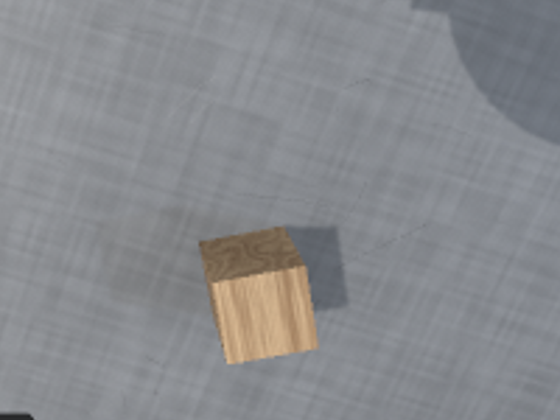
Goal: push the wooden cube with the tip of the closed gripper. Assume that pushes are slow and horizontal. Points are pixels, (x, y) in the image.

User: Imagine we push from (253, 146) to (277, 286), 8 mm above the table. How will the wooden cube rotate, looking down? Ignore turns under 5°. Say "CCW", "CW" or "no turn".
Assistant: CW
